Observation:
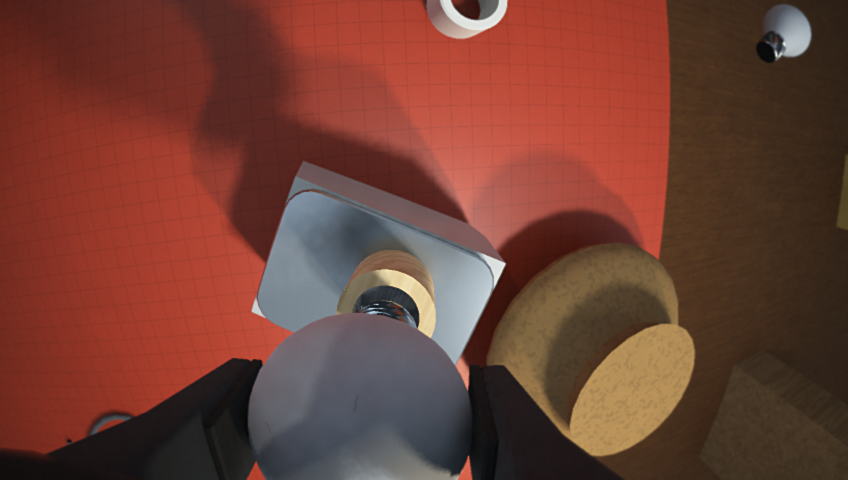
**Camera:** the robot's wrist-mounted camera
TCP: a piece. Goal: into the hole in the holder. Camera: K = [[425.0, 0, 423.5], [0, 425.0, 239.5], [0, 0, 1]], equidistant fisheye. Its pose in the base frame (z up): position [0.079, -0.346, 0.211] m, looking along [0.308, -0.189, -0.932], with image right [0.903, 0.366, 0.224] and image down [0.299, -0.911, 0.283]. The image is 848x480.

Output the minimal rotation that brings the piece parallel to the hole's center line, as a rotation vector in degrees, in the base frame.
[0, 0, 0]
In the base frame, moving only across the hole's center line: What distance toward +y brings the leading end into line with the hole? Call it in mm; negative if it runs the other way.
1.4
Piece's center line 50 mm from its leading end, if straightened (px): (352, 467)
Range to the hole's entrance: 11.0 cm
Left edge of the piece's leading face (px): (352, 323)
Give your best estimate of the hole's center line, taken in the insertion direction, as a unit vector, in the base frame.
[0.24, -0.01, -0.97]
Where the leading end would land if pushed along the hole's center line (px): (384, 322)
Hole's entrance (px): (385, 317)
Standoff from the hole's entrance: 5.2 mm
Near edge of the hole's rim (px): (392, 286)
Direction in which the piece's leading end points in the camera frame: [0.01, -0.20, 0.98]
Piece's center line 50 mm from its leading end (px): (349, 467)
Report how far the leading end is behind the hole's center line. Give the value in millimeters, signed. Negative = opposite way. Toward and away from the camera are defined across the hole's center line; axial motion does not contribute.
1.4
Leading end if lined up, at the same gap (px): (383, 325)
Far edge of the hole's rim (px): (378, 347)
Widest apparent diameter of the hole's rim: 68 px
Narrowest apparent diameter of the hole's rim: 62 px
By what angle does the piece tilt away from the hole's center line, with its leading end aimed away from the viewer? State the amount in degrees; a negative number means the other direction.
0
